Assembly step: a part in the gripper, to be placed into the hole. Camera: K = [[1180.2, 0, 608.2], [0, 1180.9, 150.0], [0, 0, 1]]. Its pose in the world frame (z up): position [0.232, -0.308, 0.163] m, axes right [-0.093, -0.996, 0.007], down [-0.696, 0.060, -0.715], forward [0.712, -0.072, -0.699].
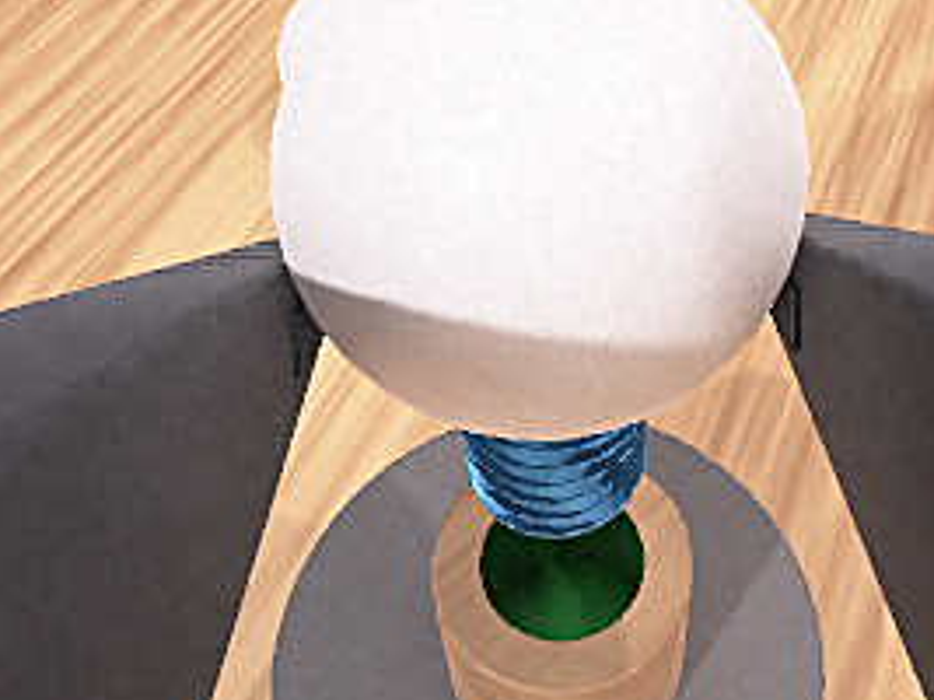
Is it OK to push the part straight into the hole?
Yes. It's lined up and straight, so guide it straight in.
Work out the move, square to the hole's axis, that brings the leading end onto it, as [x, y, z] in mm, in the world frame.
[-0.1, -0.2, 0.0]
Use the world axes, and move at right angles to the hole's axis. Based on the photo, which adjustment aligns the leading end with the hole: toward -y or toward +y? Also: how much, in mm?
0 mm
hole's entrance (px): (562, 559)
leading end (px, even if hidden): (556, 459)
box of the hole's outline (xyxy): [479, 485, 644, 641]
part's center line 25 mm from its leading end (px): (548, 292)
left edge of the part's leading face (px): (474, 464)
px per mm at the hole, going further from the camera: 9.0
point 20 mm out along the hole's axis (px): (558, 458)
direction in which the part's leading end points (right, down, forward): [-0.01, 0.71, 0.70]
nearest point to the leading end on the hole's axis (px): (558, 460)
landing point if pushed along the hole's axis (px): (560, 558)
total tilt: 0°
